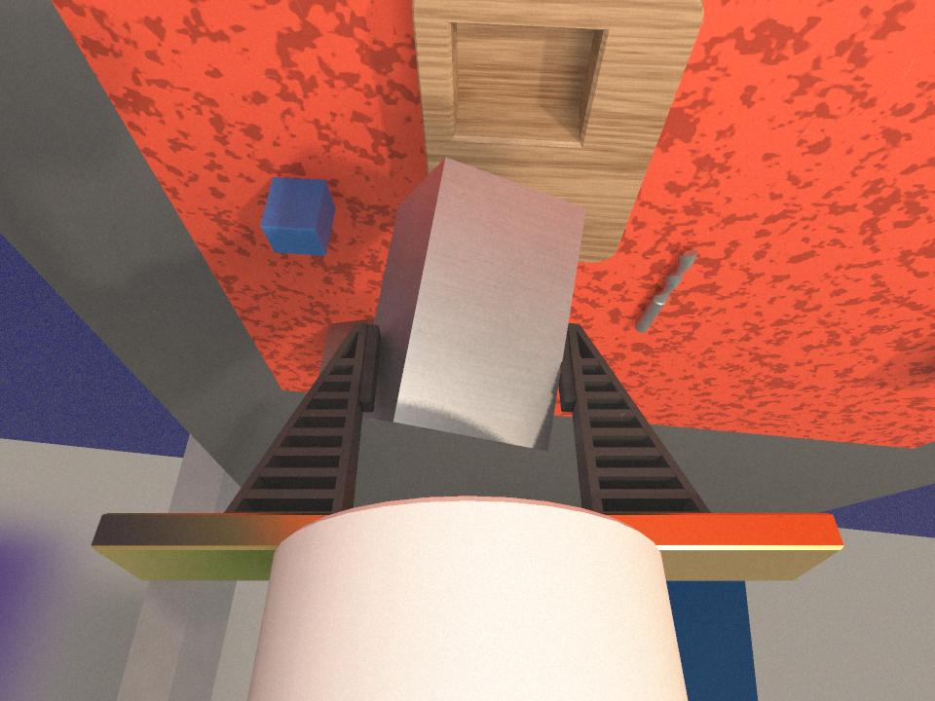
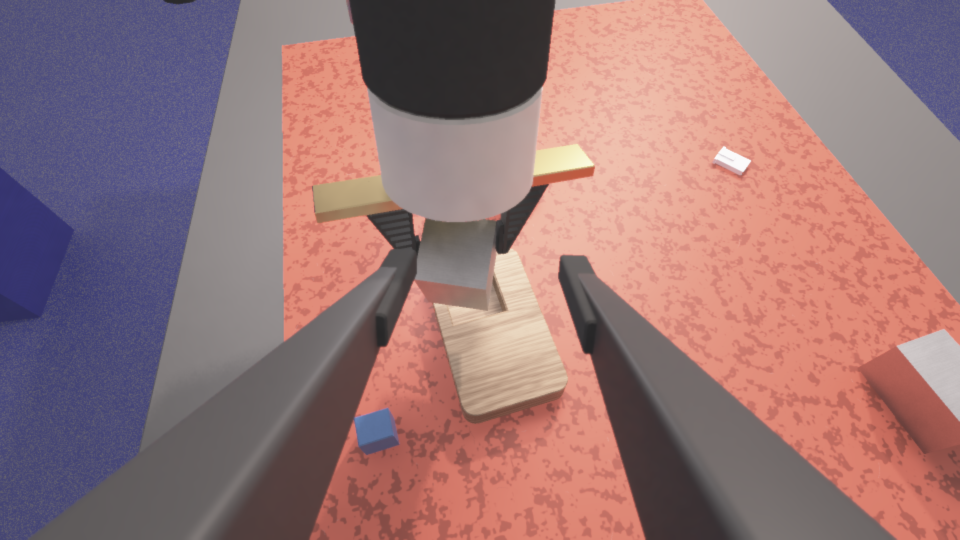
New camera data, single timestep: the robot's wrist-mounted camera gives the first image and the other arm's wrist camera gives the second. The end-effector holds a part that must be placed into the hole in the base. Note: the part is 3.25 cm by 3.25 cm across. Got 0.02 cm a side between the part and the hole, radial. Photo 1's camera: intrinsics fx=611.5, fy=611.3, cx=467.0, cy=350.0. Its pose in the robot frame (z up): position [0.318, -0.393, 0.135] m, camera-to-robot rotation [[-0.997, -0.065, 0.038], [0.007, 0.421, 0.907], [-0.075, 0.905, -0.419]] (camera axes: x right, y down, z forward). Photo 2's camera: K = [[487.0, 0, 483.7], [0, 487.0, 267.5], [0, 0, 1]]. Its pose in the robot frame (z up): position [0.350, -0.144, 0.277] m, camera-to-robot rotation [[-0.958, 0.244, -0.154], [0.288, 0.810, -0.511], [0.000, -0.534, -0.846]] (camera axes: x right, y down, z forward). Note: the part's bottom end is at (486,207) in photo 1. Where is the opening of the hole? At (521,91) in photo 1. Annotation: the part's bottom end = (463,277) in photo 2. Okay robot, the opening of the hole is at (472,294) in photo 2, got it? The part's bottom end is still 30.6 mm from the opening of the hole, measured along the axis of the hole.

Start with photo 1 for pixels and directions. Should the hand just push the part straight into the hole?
No. Swing the part's back end 6° right and 16° to the near side, pivoting on its tip. Twist it 26° counterclockwise, as seen from its back end. Move the part 6.4 mm right and 5.3 mm to the near side. Then slide it straight in.

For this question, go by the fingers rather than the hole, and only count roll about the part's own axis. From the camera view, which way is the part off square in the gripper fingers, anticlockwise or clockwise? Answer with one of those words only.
clockwise

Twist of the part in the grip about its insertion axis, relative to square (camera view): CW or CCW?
CW
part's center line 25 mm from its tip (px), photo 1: (466,313)
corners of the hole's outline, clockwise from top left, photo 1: (450,26), (603,33), (579,145), (454,138)
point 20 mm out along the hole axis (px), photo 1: (517,155)
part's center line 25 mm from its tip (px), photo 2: (459,265)
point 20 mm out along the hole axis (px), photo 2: (472,277)
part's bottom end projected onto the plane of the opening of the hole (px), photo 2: (465,304)
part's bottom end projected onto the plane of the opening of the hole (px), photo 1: (493,107)

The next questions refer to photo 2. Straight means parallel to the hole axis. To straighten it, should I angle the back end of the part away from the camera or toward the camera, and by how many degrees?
Away from the camera, 17 degrees

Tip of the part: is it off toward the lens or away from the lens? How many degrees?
Away from the lens, 17°
